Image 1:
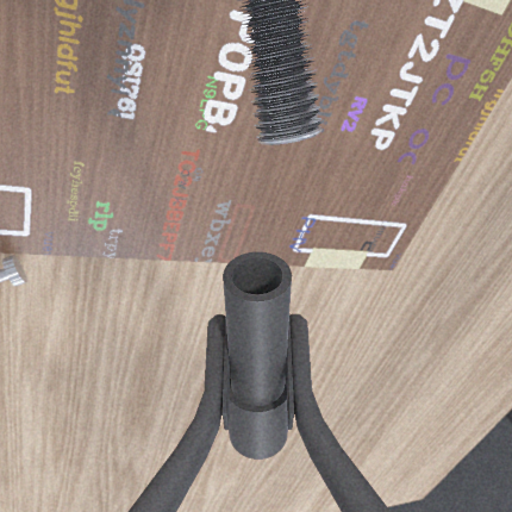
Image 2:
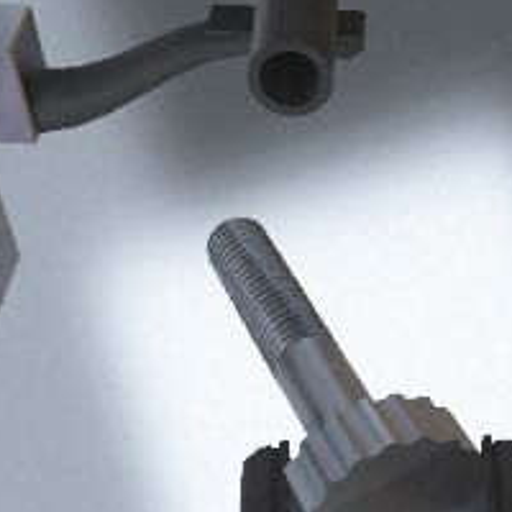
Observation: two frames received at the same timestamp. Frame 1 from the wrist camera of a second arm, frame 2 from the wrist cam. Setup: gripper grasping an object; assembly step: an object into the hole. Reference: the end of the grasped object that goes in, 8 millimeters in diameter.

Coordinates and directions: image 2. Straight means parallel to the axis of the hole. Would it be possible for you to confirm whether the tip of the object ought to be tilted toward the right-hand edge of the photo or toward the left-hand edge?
It ought to be tilted toward the right-hand edge.

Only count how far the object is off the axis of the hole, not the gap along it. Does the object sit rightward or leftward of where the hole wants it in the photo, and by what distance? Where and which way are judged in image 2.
Leftward, 4.7 mm

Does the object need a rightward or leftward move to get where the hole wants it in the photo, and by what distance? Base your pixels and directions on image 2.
Rightward, 4.7 mm

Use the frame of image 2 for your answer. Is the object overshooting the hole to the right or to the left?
left

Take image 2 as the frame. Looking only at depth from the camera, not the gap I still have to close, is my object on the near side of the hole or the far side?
It's on the far side.

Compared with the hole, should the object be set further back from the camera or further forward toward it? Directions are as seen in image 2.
Further forward

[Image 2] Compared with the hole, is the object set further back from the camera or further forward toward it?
Further back

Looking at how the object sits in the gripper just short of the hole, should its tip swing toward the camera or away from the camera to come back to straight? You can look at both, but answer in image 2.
Its tip should swing 14° toward the camera.

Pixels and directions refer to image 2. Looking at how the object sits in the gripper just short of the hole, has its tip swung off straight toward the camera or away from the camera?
Its tip has swung 14° away from the camera.
